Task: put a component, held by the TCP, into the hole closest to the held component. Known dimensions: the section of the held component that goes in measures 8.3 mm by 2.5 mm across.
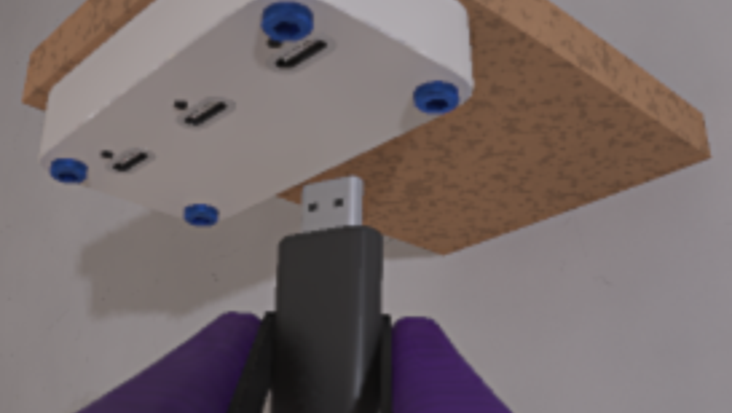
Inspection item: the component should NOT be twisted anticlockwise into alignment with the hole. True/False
False
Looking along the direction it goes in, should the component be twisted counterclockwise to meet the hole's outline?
Yes.
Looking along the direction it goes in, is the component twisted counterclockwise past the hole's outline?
No.
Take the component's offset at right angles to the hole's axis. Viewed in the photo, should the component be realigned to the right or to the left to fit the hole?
Left
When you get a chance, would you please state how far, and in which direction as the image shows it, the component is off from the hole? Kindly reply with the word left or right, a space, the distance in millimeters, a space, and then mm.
right 4.2 mm
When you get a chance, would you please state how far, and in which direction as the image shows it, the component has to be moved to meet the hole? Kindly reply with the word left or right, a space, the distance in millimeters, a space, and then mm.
left 4.2 mm
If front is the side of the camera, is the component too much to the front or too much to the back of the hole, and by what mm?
Too much to the back, 5.3 mm.
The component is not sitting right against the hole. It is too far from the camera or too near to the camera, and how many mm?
Too far from the camera, by 5.3 mm.
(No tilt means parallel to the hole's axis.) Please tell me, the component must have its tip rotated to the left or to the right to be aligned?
To the left.
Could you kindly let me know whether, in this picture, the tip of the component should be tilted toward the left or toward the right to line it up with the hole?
The tip should be tilted toward the left.
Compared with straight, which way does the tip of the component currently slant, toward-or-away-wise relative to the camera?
Toward the camera
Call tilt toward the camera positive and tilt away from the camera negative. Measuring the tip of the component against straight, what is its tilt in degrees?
+2.5°
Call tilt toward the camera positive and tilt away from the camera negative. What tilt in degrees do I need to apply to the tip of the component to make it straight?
-2.5°
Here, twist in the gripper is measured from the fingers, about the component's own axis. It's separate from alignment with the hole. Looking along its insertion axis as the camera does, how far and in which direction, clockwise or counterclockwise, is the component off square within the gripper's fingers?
It's 29.1° counterclockwise off square in the fingers.
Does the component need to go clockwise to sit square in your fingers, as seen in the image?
Yes
